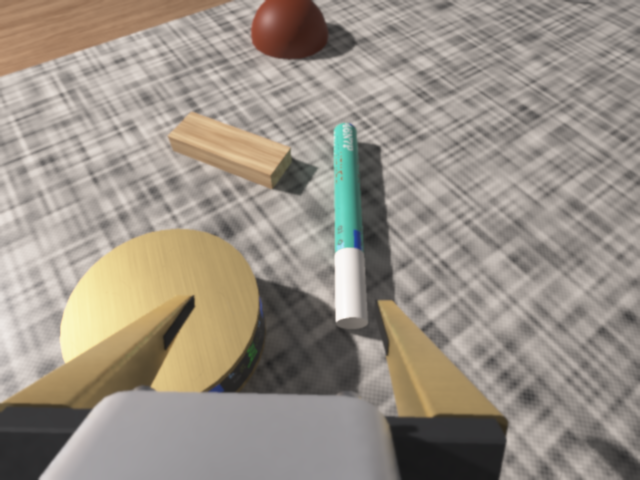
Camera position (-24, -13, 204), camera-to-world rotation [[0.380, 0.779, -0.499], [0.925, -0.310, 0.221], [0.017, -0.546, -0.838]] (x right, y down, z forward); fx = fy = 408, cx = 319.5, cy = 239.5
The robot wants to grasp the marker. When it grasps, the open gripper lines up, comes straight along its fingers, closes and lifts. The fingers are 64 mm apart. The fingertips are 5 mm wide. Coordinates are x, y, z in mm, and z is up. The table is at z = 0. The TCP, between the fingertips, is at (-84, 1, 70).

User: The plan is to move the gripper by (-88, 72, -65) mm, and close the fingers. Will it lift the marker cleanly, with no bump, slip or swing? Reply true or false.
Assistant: true

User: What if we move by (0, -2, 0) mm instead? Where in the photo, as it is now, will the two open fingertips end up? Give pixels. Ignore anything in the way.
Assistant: (190, 302) and (370, 307)

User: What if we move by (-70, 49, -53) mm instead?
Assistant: (273, 207) and (384, 210)
